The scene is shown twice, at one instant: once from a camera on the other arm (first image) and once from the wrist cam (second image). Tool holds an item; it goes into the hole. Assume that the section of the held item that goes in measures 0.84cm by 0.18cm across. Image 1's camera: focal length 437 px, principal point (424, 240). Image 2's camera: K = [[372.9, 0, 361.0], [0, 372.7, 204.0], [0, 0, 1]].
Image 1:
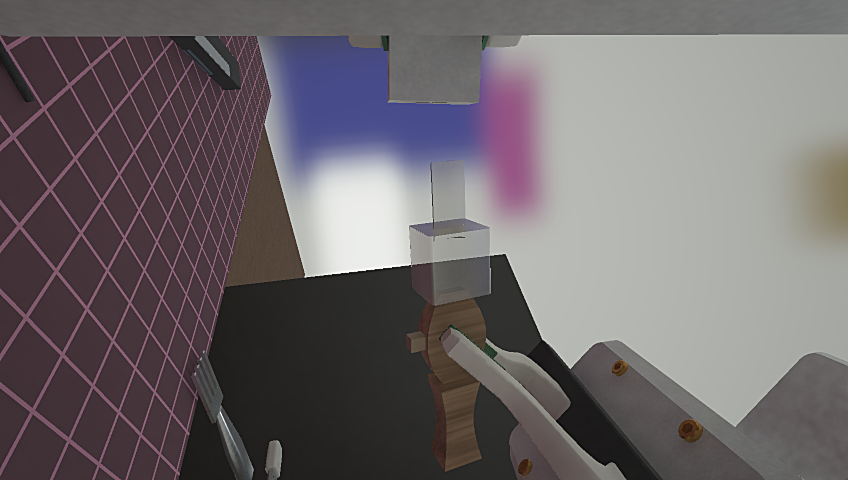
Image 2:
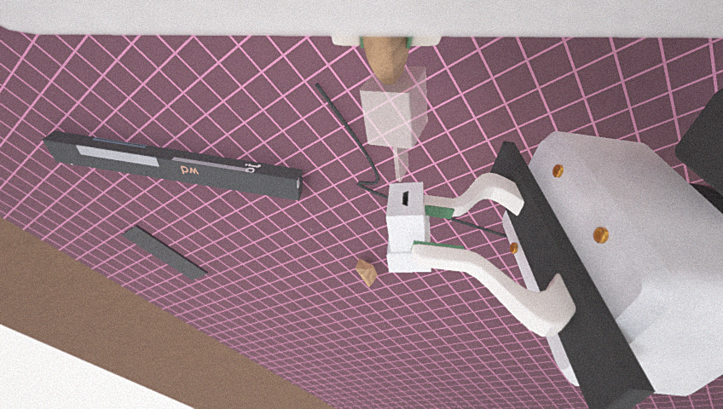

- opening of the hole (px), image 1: (431, 102)
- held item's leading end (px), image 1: (446, 161)
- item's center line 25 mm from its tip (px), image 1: (449, 266)
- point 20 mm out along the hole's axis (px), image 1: (428, 193)
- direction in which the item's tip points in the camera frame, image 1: [-0.05, -0.97, -0.25]
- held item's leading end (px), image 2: (402, 174)
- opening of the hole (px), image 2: (405, 198)
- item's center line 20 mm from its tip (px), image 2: (396, 116)
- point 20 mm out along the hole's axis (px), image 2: (400, 147)
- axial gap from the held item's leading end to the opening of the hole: 12.5 mm
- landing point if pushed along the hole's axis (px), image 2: (405, 205)
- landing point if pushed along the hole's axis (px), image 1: (448, 102)

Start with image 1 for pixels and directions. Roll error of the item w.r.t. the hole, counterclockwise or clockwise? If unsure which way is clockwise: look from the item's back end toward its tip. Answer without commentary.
clockwise

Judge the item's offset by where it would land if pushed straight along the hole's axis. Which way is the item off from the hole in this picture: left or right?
right

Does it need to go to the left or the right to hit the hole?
left

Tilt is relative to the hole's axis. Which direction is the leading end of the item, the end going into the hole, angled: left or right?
left

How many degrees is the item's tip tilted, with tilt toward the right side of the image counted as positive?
-4°

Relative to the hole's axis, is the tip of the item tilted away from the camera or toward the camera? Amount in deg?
0°

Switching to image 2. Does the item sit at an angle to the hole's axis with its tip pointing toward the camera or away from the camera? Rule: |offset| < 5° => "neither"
neither

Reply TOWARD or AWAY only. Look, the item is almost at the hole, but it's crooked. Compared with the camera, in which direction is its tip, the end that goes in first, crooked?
AWAY

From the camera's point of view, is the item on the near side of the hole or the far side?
The near side.

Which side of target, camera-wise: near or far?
Near.

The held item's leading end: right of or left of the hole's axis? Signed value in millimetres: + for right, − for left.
-0.3
